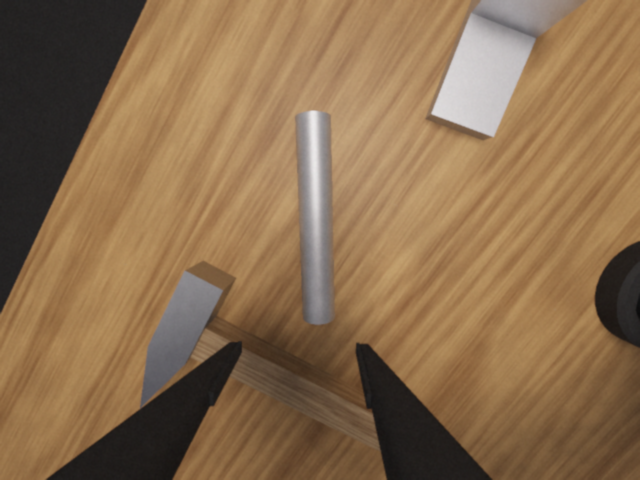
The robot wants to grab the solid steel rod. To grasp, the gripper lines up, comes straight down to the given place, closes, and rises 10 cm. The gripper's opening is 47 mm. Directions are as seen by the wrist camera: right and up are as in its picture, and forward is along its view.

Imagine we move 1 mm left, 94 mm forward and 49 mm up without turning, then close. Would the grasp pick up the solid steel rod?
Yes

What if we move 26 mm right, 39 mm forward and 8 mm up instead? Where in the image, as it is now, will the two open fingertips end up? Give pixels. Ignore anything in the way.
[308, 304] and [393, 304]

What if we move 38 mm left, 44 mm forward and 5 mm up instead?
[197, 307] and [279, 308]

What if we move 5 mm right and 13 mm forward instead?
[260, 335] and [361, 336]

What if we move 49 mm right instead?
[360, 346] and [474, 347]
